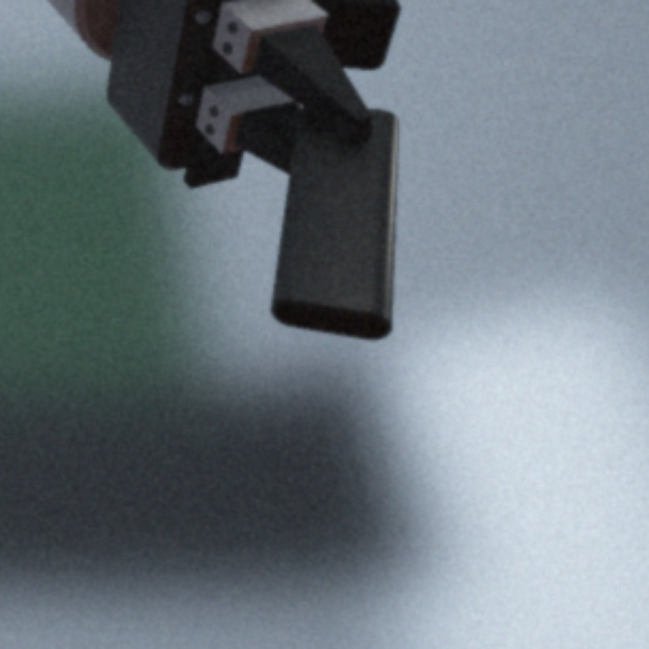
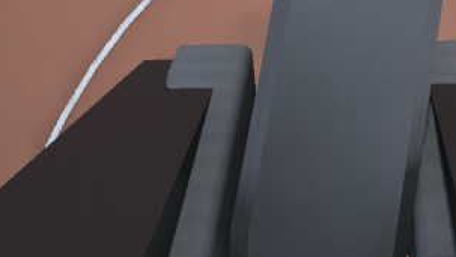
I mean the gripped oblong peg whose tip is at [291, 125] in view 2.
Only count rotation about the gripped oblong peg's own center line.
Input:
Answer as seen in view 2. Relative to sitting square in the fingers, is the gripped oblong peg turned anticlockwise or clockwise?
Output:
Clockwise
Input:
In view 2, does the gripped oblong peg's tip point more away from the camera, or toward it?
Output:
Away
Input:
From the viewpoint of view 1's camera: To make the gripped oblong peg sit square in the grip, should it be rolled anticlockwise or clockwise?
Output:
Clockwise
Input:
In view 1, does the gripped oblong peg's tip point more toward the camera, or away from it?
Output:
Toward
